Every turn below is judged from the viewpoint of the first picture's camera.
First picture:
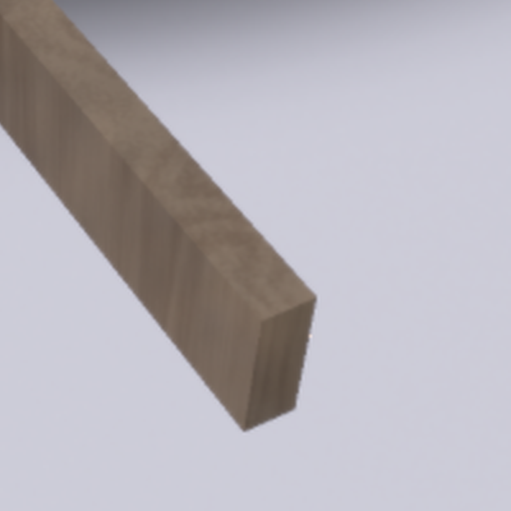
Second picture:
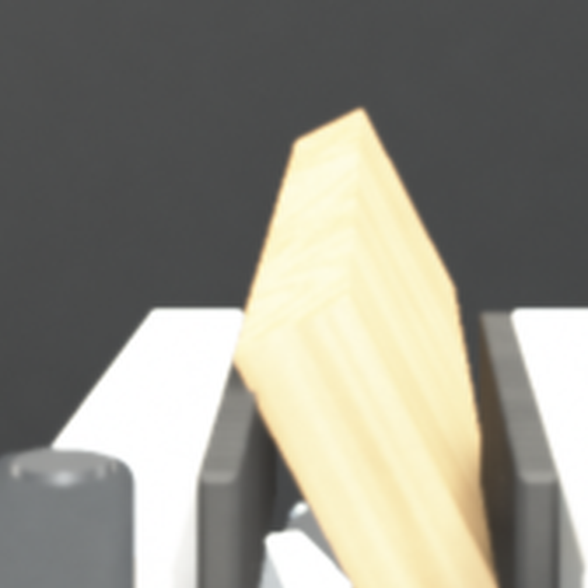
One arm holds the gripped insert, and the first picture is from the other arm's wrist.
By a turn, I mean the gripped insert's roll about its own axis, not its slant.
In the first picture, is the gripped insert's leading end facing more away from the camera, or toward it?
Toward

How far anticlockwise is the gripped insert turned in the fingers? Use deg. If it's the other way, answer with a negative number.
-27
